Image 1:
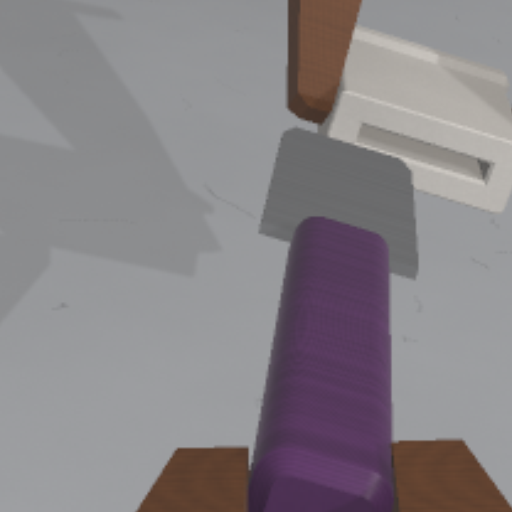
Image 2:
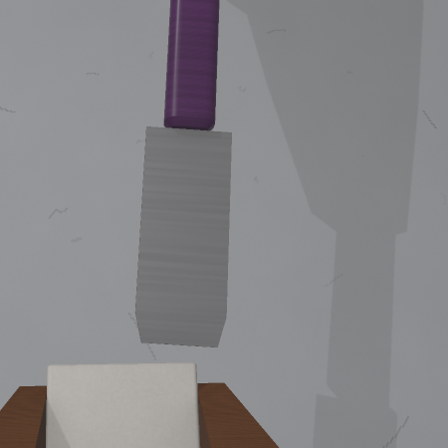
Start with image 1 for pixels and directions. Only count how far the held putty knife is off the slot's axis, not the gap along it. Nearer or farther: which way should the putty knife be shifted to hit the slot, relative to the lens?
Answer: Farther

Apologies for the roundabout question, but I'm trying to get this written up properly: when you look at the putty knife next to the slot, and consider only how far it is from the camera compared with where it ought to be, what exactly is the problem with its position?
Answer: It's too close to the camera

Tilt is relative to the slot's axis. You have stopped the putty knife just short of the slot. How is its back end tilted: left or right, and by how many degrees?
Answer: Left, 2°

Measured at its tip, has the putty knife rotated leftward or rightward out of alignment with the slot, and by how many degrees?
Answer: Rightward, 2°

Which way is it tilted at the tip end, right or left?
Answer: right

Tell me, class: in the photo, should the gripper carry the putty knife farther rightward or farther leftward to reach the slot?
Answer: It should carry it farther rightward.

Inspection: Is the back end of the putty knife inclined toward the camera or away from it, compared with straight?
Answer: The back end is inclined 6° toward the camera.

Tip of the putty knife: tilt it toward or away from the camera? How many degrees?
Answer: Toward, 6°
